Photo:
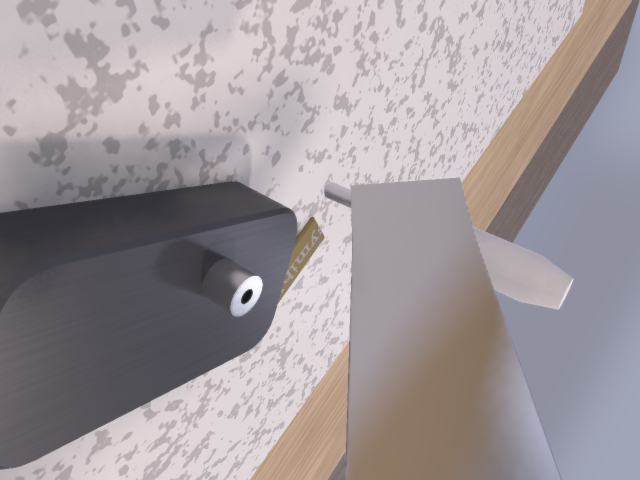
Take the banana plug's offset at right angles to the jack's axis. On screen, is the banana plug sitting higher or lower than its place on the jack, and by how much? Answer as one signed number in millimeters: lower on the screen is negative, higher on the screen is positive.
+32 mm
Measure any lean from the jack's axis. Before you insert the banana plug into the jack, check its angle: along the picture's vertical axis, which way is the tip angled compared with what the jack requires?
Down
